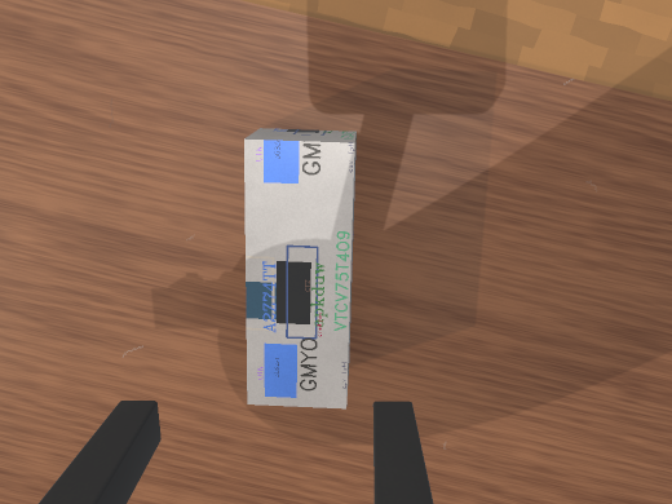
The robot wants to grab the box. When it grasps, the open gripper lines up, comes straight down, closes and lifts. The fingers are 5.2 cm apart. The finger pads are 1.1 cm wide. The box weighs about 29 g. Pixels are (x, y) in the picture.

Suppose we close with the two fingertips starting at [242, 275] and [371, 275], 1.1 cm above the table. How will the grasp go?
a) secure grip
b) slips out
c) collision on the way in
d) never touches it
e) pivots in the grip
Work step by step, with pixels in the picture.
Way in: clear.
The fingers overlap it by 1.8 cm from their tips.
Width at the pads: 3.8 cm
Once gripped, the pads press on it head-on.
Weight: about 29 g
Center of mass: [302, 266], 0.5 cm horizontally from the middle of where it's gripped
The pads can hold that.
Answer: a
